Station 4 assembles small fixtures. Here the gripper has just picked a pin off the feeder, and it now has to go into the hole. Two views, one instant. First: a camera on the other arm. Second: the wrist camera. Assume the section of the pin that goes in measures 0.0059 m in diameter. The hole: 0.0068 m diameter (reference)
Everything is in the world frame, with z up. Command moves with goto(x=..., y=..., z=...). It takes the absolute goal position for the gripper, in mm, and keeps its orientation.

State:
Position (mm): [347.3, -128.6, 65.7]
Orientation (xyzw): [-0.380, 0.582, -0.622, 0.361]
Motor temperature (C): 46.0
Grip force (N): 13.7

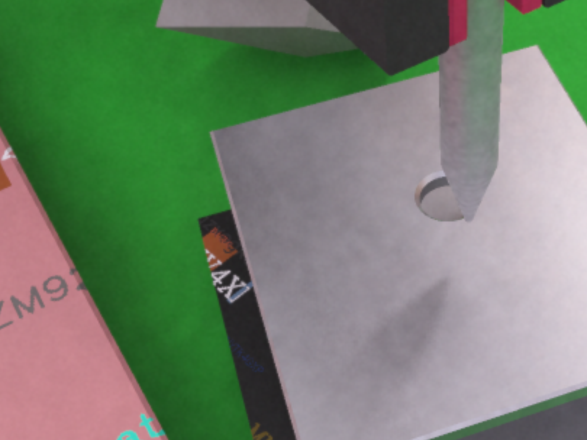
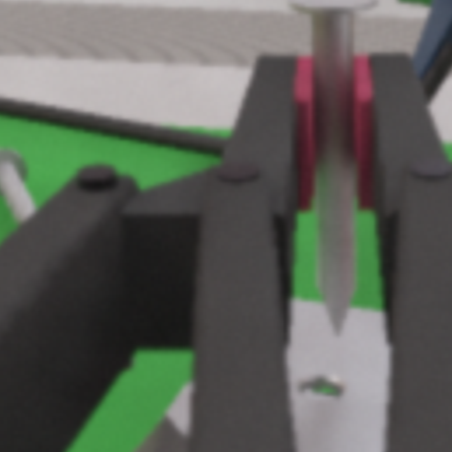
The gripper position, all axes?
[347.3, -128.6, 65.7]
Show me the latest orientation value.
[-0.380, 0.582, -0.622, 0.361]
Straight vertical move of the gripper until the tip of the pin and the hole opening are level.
goto(x=347.3, y=-128.6, z=60.7)
